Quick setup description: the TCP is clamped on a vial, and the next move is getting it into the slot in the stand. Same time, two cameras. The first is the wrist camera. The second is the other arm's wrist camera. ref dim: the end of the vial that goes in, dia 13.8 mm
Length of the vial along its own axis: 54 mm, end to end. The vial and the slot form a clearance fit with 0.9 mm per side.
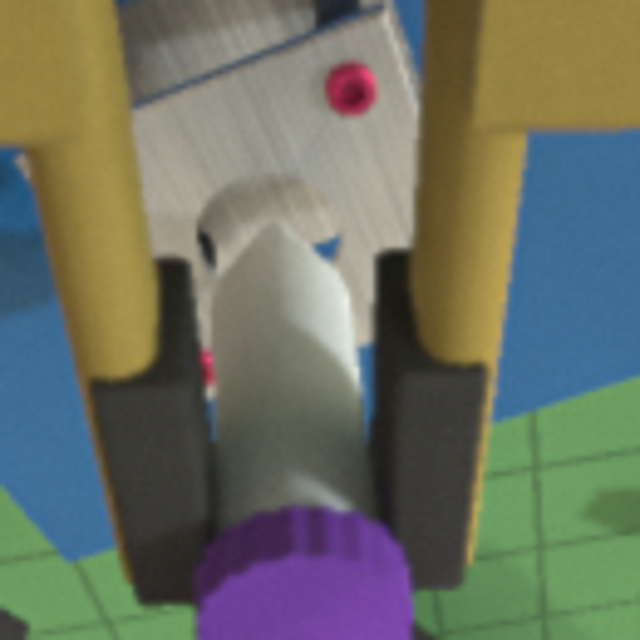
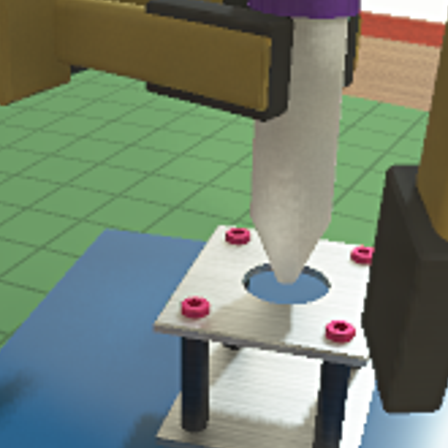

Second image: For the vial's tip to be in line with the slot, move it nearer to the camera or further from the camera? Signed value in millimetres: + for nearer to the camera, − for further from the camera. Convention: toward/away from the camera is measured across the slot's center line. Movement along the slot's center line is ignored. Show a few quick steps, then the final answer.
The second image: tip at (286, 279), slot at (286, 282)
The first image: tip at (275, 237), slot at (269, 240)
Let g be the gap along the axis, d the offset away from the second image's camera, and s the offset to the right in the second image
s ≈ -0.1 mm
In the second image it looks 0.5 mm out along the axis: 0.88 g + 0.48 d = 0.5
In the first image it looks 0.7 mm across the axis (right is positive): 0.87 d + 0.5 s = 0.7
Solving: g = 0.1 mm, d = 0.9 mm
Answer: +0.9

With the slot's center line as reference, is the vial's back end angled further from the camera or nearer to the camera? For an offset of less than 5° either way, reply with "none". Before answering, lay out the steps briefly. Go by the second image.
Tip at (286, 279)
30 mm back along its center line: (297, 118)
If it were straight, that would be at (297, 118)
The difference has a component of 0.0 px further from the camera
At about 1.91 px/mm, that's 0.0 / 1.91 = 0.0 mm
Its back end leans asin(0.0 / 30) = 0° that way
Answer: none
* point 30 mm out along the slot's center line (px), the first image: (282, 429)
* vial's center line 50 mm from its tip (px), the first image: (302, 593)
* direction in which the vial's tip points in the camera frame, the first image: [-0.10, -0.78, 0.62]
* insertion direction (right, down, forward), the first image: [-0.10, -0.78, 0.62]
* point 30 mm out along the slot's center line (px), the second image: (297, 120)
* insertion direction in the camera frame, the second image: [-0.03, 0.77, 0.63]
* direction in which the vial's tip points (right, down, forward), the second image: [-0.03, 0.77, 0.63]
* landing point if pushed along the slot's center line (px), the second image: (286, 280)
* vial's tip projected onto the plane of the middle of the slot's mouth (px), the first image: (275, 236)
